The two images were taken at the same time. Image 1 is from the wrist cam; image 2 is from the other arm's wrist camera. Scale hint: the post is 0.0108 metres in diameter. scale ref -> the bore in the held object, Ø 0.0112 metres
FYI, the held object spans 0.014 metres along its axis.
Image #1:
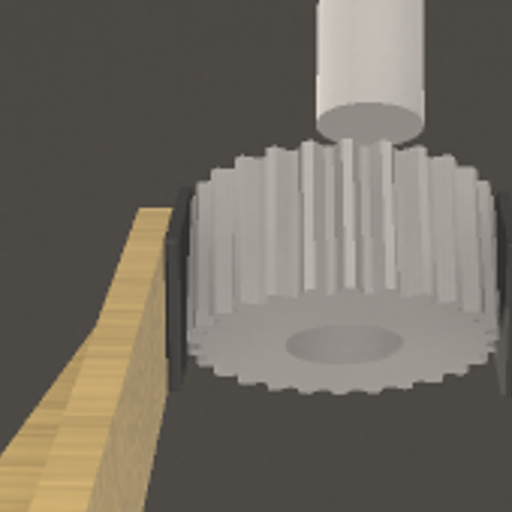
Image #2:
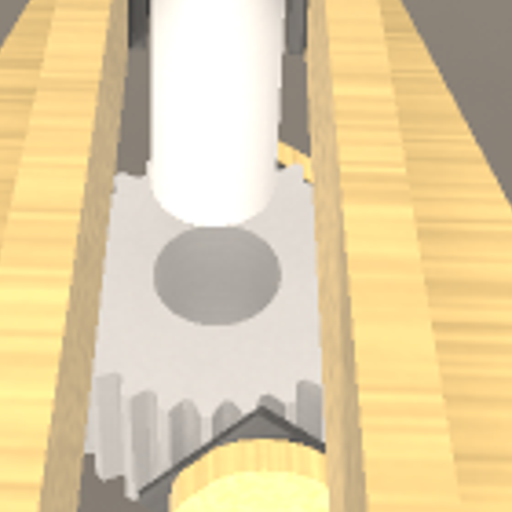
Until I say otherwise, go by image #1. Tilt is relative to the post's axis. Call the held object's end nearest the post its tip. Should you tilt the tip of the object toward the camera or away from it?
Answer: toward
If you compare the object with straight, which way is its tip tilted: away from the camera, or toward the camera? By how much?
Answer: Away from the camera, 2 degrees
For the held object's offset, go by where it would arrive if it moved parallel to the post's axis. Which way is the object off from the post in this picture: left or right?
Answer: left
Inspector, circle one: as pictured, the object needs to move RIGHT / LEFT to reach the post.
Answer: Right
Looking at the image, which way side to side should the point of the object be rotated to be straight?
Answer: Right
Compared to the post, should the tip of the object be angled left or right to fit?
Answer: Right.
